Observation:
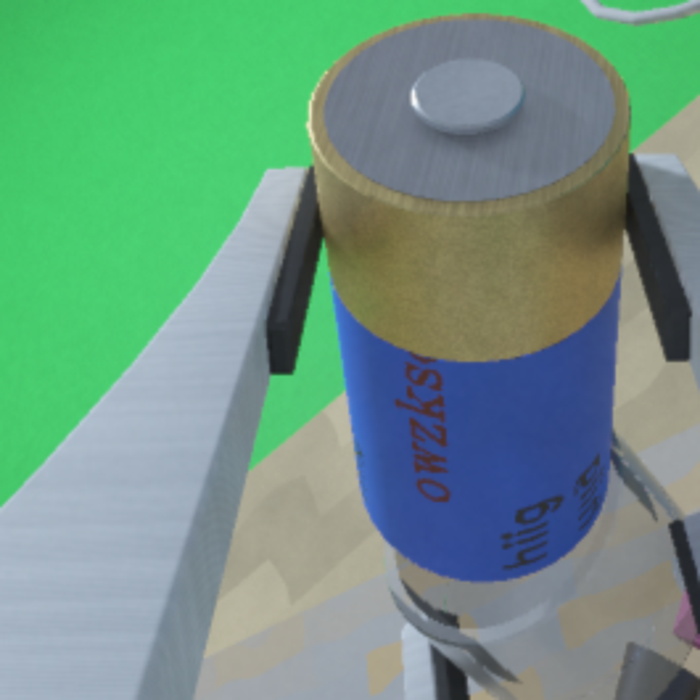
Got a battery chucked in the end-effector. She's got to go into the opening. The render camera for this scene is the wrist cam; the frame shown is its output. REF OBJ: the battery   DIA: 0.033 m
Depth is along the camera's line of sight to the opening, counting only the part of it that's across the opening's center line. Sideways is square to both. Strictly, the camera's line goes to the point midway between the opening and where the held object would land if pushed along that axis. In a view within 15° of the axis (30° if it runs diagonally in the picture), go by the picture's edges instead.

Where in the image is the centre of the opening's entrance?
(497, 503)
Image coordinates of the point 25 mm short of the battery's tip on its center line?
(478, 336)
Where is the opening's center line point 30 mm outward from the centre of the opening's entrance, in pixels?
(377, 376)
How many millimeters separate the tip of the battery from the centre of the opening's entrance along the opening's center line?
8 mm
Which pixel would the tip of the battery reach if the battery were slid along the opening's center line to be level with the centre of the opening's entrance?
(514, 497)
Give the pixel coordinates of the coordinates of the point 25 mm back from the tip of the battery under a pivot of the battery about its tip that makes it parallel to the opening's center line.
(380, 353)
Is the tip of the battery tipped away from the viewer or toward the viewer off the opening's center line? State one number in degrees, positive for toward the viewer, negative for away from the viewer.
-18
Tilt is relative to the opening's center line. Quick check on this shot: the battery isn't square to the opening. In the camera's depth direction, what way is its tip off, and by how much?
Away from the camera, 18°
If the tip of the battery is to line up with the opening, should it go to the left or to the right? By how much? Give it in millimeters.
2 mm left
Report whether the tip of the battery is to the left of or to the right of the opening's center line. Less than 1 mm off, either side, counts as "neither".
right
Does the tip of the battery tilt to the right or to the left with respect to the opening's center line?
left
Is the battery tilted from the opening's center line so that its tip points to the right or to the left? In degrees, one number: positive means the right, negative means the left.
-23
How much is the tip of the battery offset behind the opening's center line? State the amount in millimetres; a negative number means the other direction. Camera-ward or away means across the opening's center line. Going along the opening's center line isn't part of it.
-1
